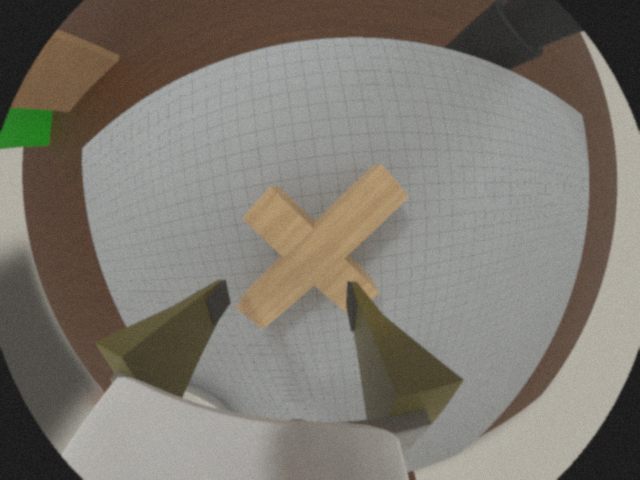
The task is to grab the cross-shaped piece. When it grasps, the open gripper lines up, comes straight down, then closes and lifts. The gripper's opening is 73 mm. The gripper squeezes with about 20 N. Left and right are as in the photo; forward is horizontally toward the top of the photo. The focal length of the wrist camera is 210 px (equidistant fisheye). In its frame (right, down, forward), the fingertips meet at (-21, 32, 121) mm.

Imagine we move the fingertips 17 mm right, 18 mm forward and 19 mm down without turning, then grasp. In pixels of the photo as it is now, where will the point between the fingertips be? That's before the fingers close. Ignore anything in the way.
(314, 255)

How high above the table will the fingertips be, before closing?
22 mm

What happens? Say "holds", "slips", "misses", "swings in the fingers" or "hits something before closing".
holds
